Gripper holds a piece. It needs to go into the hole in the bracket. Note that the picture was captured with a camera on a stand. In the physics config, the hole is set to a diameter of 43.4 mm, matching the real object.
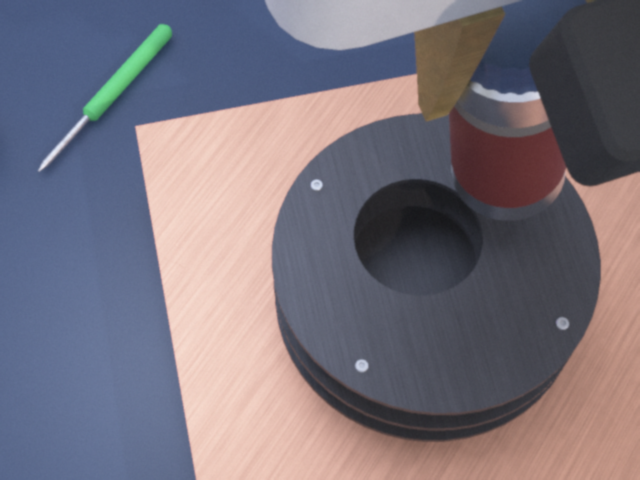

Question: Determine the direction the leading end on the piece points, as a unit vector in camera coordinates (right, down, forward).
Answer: [0.13, 0.39, 0.91]
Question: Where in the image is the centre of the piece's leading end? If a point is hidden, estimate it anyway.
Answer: (507, 172)
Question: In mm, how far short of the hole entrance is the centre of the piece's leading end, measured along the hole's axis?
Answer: 17 mm
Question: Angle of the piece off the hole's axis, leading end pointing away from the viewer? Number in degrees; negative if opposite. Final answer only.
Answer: +4
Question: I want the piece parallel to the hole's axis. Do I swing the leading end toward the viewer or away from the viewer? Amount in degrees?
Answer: toward, 4°
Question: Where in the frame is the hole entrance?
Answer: (418, 235)
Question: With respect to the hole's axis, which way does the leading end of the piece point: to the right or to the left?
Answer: right
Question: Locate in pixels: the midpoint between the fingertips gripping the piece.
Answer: (508, 88)
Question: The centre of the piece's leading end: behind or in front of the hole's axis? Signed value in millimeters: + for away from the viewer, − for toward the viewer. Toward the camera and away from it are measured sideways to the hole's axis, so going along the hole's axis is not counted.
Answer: +22
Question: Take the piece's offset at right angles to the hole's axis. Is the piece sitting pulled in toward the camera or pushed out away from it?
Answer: Pushed out away from the camera, 22 mm.
